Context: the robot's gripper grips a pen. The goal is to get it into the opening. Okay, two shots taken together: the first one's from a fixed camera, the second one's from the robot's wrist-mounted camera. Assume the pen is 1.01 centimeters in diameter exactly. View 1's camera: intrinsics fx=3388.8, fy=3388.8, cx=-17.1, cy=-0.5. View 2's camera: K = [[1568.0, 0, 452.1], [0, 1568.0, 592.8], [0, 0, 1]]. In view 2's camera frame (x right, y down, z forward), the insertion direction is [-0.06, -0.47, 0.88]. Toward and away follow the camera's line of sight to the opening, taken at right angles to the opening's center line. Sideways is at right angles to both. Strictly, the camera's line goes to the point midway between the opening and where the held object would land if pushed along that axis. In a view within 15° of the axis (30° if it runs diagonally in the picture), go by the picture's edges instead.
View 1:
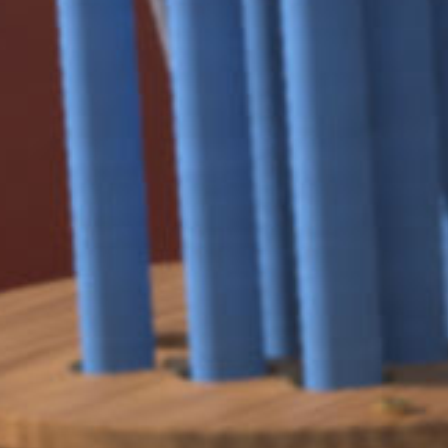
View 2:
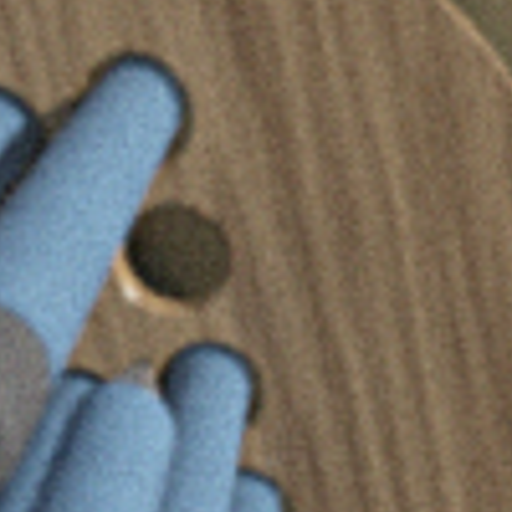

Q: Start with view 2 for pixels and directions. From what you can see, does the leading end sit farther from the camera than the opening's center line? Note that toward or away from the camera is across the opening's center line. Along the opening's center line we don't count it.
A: yes
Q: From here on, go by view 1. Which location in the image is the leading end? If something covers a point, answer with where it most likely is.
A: (183, 107)
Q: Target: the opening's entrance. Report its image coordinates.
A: (191, 339)
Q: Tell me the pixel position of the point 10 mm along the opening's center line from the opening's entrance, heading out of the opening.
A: (186, 269)
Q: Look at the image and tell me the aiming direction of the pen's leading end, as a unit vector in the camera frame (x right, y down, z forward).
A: [0.07, 0.99, 0.08]
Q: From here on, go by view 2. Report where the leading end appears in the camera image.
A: (144, 361)
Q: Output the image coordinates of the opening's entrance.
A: (171, 259)
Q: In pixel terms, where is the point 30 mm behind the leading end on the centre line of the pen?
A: (106, 474)
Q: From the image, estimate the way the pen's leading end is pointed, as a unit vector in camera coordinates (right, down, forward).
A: [-0.06, -0.46, 0.88]
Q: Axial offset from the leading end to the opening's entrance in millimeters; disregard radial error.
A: 32.8 mm
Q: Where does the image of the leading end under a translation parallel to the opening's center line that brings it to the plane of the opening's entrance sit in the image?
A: (174, 272)
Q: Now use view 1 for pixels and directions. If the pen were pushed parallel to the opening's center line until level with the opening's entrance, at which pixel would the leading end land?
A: (198, 337)
